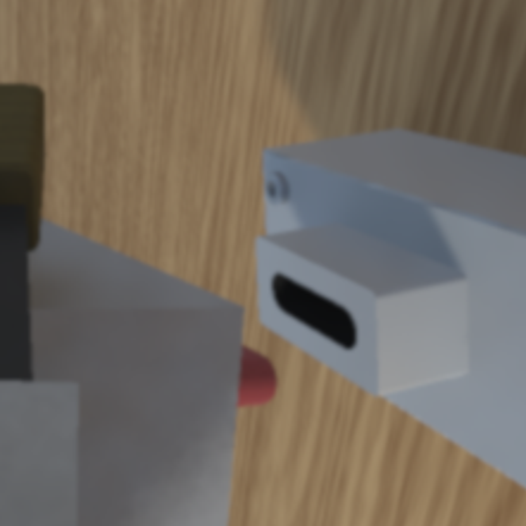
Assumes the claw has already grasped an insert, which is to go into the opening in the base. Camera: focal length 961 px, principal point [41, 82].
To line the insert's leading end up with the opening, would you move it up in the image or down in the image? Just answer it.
Up
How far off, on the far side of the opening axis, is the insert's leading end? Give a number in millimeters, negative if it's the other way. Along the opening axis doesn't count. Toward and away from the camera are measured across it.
-9.8
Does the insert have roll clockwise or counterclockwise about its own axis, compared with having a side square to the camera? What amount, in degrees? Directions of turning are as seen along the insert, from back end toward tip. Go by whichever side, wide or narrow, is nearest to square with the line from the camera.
Clockwise, 19.2°
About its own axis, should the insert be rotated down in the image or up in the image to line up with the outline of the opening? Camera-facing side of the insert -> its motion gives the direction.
Down
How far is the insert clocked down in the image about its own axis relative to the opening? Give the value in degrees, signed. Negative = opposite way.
-3.2
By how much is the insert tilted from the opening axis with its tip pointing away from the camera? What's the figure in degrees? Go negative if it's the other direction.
+8.9
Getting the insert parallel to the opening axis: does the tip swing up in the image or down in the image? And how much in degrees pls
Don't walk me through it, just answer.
Up, 7.4°
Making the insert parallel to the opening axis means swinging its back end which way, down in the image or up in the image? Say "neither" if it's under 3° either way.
Down
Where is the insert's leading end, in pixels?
[228, 359]
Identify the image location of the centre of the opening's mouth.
[311, 309]
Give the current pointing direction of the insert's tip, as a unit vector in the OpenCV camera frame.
[0.92, 0.06, 0.40]
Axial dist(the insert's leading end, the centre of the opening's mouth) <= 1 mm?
No
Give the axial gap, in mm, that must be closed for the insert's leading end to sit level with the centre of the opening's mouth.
18.1 mm
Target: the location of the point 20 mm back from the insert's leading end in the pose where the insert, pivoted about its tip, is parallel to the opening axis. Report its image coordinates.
[66, 395]
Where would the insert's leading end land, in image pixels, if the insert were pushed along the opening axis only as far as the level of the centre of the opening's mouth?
[360, 330]
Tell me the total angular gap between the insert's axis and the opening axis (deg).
11.5°
